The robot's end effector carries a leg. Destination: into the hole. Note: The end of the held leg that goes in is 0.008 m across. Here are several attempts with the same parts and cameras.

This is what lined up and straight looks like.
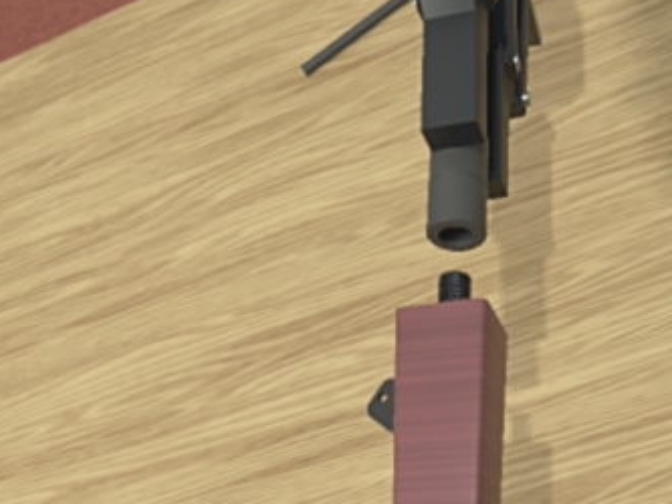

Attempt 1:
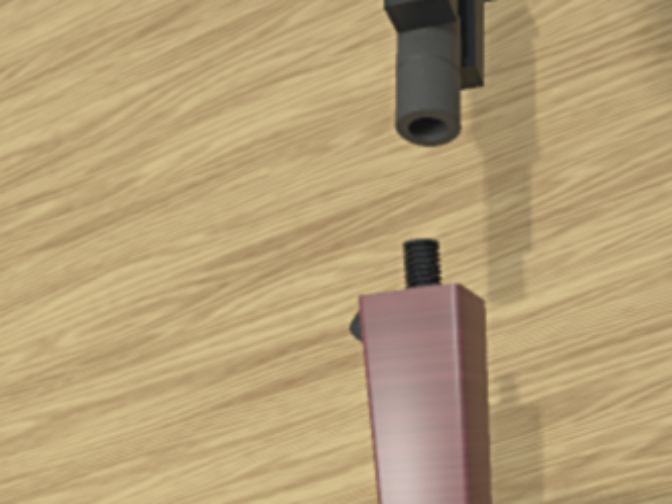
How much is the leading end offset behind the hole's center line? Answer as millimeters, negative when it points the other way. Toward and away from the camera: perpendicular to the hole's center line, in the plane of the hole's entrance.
-2.4
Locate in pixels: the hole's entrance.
x=428, y=129
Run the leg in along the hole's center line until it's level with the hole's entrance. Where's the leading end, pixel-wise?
x=421, y=122
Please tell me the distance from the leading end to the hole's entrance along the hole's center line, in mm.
28.5

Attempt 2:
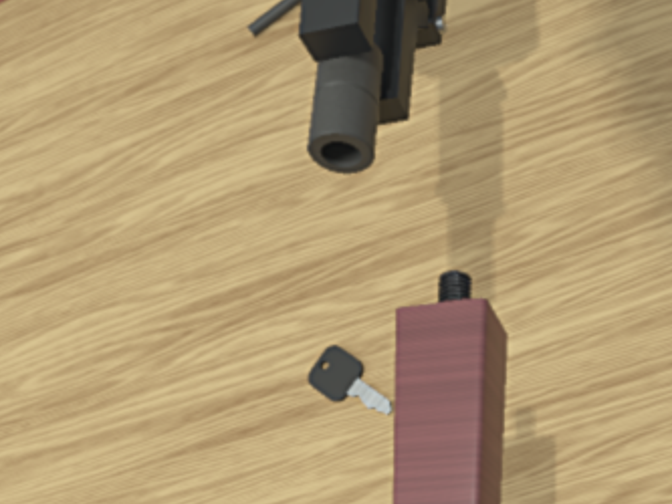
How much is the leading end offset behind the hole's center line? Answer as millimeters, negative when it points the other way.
15.7
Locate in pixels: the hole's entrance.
x=341, y=154
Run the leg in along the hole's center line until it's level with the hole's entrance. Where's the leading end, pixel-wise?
x=457, y=207
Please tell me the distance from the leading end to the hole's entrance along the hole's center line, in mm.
19.4

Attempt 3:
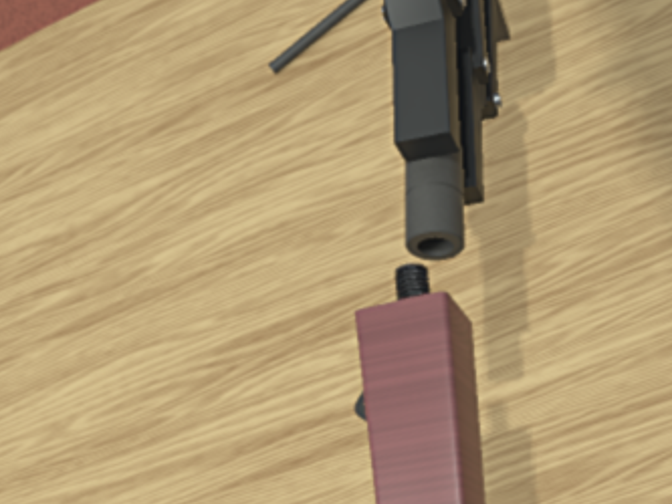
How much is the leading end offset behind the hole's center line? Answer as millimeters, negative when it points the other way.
-7.4
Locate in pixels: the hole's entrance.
x=435, y=246
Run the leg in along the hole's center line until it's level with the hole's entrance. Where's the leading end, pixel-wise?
x=411, y=230
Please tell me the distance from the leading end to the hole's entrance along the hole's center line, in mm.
10.3

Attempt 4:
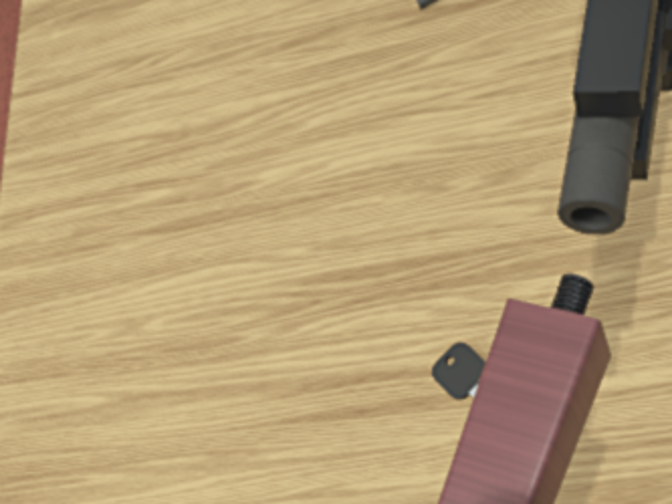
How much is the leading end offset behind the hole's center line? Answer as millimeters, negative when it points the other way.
9.9
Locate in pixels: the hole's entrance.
x=590, y=218
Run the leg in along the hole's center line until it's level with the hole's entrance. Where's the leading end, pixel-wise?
x=584, y=241
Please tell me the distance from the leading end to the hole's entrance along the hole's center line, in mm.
10.2
